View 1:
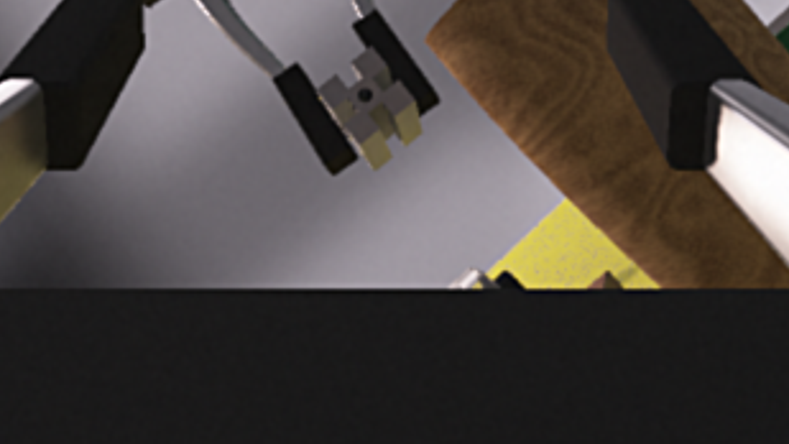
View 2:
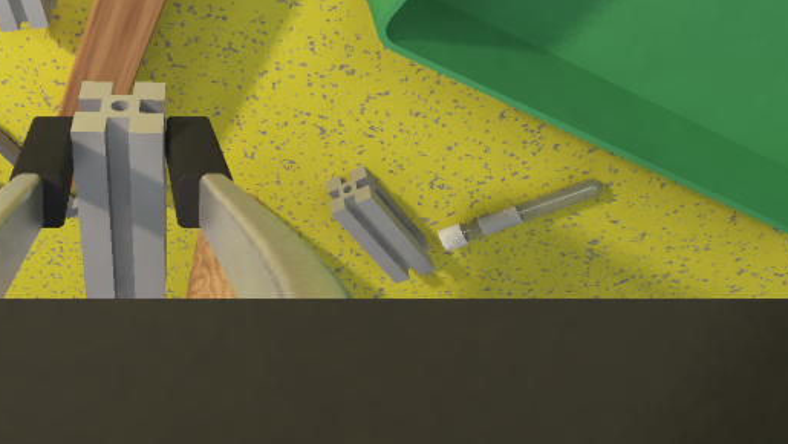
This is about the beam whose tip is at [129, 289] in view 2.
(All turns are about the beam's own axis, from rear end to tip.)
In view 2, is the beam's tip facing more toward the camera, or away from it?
away

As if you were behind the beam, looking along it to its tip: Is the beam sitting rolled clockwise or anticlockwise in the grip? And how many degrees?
5° clockwise

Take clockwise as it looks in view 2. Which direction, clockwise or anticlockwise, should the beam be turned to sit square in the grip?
anticlockwise

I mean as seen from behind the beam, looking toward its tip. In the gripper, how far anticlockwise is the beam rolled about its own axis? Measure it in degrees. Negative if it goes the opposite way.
-5
